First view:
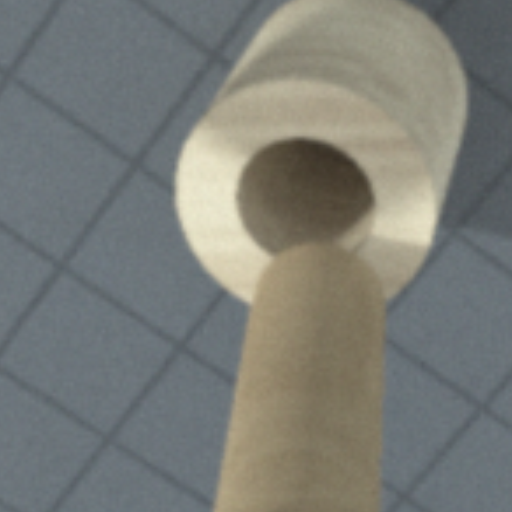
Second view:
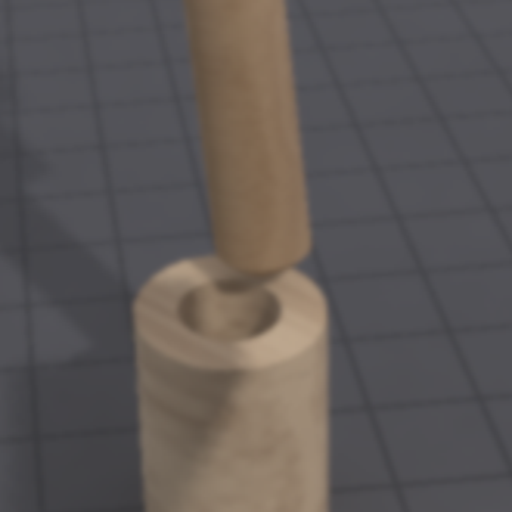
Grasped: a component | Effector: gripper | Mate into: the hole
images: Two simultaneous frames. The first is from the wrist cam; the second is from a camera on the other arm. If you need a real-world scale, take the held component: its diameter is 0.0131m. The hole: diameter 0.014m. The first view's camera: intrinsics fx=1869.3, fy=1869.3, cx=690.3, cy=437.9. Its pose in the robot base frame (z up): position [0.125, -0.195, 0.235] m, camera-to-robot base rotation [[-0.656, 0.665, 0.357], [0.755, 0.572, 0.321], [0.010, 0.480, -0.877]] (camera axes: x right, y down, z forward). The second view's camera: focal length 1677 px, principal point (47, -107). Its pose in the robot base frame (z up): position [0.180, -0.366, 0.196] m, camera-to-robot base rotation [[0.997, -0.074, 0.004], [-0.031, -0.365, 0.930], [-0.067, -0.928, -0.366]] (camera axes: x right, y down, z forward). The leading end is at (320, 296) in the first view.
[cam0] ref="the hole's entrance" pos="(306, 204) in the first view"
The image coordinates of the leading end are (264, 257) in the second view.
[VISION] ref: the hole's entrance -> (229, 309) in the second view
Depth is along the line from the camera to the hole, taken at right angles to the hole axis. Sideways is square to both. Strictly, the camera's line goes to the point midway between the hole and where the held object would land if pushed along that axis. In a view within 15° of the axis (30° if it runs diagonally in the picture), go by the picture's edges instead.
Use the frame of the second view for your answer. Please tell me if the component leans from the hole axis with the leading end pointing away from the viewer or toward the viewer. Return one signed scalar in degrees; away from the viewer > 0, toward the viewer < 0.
-4.8
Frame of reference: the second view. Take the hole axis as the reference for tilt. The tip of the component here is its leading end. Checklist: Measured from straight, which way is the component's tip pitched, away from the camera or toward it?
The tip is pitched 4.8° toward the camera.
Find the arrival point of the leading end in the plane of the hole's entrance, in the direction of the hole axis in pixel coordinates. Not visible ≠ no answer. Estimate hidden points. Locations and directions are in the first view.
(325, 283)
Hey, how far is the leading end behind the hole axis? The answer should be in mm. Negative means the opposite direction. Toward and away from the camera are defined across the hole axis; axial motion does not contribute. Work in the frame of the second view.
7.2
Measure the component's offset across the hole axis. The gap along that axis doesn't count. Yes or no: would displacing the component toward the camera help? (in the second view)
Yes
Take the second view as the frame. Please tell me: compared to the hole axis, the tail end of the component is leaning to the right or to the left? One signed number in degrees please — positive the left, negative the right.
4.9
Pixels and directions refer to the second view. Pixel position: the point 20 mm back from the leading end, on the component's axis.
(248, 124)
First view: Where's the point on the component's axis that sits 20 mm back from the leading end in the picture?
(311, 387)
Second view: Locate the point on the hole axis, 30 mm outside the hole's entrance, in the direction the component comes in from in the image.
(223, 112)
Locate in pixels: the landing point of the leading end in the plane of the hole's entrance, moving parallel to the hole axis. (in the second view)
(264, 278)
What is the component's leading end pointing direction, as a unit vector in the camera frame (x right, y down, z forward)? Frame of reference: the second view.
[0.14, 0.95, 0.28]
